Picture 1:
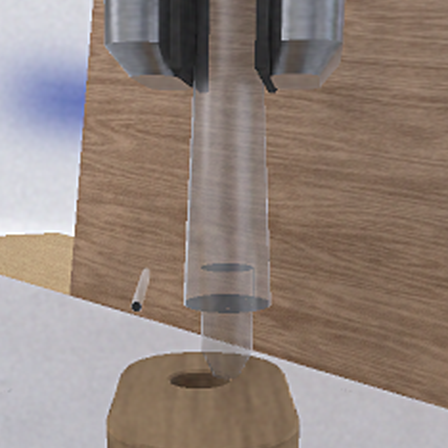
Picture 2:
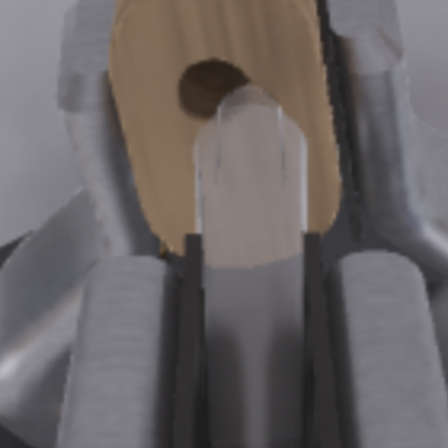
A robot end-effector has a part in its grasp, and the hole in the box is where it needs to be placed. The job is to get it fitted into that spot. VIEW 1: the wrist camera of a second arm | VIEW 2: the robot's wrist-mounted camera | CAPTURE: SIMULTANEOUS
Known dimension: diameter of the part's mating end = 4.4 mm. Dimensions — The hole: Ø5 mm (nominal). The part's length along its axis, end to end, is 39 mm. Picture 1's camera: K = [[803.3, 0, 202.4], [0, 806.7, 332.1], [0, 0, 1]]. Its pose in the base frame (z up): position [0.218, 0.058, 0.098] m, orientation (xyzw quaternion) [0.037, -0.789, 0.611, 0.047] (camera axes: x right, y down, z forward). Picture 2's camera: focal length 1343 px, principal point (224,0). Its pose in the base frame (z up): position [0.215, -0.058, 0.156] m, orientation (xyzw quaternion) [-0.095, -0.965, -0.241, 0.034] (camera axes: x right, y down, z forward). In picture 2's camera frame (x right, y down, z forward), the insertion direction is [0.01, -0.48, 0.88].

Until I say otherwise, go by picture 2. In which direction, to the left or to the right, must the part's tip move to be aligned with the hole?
left

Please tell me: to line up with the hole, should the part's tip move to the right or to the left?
left
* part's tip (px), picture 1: (226,375)
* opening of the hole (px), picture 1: (198,378)
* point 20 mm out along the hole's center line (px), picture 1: (198,140)
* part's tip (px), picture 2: (249,98)
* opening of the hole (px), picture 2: (213,91)
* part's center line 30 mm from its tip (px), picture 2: (255,430)
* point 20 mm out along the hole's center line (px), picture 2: (209,285)
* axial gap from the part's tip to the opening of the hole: 0 mm
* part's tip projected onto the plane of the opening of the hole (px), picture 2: (249,94)
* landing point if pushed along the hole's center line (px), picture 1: (226,380)

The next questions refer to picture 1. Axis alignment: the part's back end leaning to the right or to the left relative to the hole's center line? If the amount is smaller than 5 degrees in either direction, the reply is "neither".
neither

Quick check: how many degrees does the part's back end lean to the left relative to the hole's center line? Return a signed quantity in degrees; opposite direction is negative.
0.0
